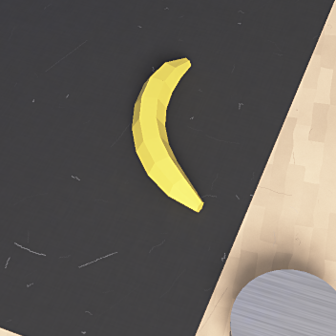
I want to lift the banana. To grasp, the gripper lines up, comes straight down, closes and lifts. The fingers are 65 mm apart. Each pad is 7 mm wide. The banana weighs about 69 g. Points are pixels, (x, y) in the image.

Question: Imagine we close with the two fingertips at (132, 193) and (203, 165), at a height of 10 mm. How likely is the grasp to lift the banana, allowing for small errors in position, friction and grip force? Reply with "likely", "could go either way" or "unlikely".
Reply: could go either way
